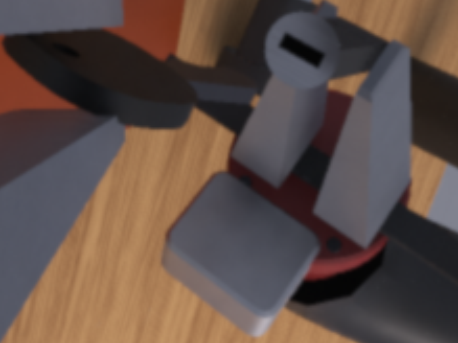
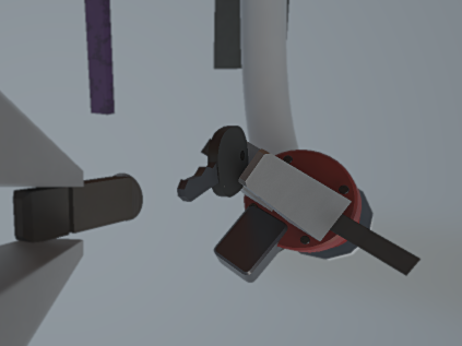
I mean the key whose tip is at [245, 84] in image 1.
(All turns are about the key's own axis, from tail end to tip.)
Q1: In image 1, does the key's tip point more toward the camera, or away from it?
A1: Away
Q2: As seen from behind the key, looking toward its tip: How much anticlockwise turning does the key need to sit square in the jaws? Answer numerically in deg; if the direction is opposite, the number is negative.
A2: 27
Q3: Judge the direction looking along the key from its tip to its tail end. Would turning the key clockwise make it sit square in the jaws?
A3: Yes
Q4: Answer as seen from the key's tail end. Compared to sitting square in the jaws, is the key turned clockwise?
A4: Yes
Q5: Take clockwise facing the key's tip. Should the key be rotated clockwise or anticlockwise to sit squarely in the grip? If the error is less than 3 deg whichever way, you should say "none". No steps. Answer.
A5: Clockwise
